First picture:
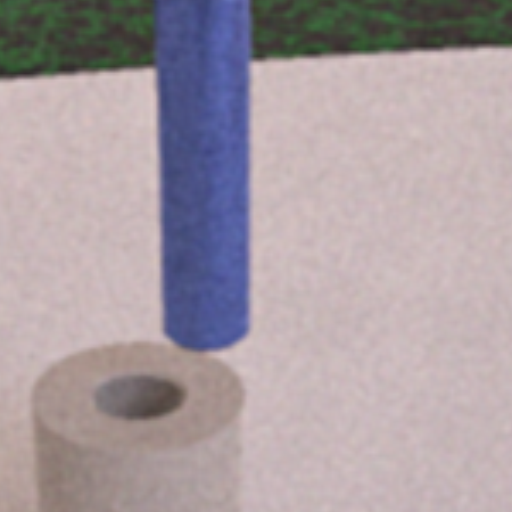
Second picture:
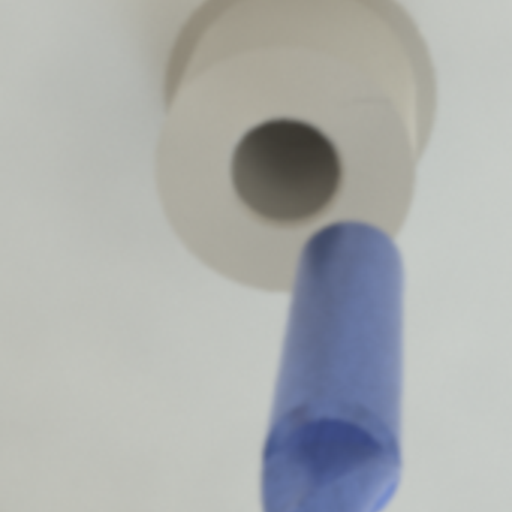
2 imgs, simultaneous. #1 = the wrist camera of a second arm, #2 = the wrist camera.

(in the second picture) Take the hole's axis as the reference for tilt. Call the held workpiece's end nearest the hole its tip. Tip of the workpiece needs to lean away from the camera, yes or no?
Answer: No
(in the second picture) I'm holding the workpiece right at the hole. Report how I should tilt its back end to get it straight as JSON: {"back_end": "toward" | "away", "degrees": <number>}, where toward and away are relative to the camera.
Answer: {"back_end": "away", "degrees": 3}
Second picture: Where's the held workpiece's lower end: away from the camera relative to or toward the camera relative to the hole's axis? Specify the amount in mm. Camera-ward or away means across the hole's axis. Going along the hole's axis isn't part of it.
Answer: away, 4.1 mm
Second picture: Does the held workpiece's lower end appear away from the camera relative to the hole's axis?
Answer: yes
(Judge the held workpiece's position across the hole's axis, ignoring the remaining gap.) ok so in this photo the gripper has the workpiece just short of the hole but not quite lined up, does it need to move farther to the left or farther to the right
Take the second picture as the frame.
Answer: farther to the left
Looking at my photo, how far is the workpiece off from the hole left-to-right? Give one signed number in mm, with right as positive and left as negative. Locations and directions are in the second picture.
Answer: +6.5 mm
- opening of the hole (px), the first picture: (138, 393)
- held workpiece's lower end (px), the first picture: (206, 336)
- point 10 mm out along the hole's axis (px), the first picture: (136, 306)
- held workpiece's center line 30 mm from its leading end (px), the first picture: (202, 35)
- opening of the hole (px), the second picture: (284, 172)
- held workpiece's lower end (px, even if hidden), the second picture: (350, 268)
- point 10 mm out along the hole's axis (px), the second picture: (275, 216)
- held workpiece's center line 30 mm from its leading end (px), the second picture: (334, 434)
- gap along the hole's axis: 8.5 mm
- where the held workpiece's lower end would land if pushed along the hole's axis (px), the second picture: (354, 228)
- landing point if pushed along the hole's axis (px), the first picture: (205, 410)
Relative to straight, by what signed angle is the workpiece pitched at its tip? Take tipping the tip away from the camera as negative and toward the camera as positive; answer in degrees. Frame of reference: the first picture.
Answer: +3°
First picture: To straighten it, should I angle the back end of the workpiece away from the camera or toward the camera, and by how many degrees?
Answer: Toward the camera, 3 degrees
